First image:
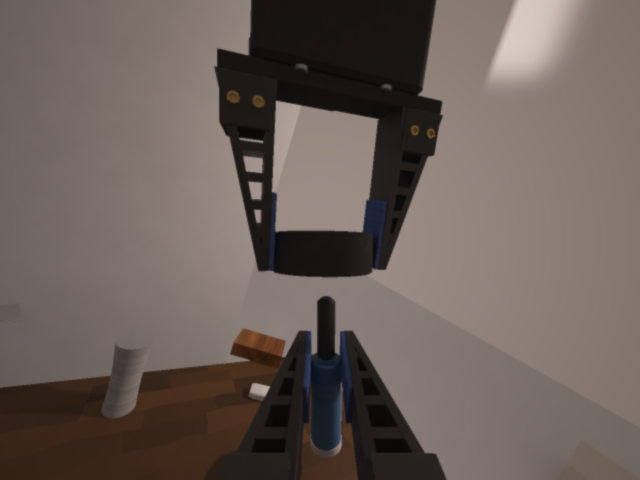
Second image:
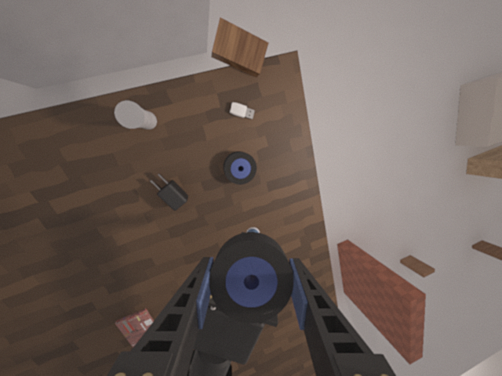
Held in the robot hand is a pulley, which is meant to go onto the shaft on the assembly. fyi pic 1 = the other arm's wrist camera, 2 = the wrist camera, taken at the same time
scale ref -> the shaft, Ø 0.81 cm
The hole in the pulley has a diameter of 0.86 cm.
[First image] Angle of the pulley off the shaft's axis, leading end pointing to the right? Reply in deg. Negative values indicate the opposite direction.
-1
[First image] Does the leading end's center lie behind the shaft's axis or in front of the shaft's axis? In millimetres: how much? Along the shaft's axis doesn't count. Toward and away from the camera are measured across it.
8 mm behind
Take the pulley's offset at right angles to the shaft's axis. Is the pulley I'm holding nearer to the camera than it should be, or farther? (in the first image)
It's farther than it should be.
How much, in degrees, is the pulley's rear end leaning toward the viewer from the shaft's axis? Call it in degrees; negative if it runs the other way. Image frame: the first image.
-5
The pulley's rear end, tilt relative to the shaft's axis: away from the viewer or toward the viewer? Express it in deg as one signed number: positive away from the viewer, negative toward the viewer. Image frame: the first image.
5
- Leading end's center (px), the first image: (321, 271)
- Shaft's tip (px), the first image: (326, 297)
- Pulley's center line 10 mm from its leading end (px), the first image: (322, 250)
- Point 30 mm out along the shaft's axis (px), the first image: (326, 229)
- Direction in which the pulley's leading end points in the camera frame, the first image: [-0.02, 1.00, -0.03]
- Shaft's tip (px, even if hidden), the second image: (250, 269)
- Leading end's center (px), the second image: (251, 267)
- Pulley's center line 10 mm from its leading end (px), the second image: (251, 275)
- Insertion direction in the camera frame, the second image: [0.03, -0.13, 0.99]
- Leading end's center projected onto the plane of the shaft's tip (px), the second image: (251, 259)
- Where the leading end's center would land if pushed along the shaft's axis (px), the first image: (321, 292)
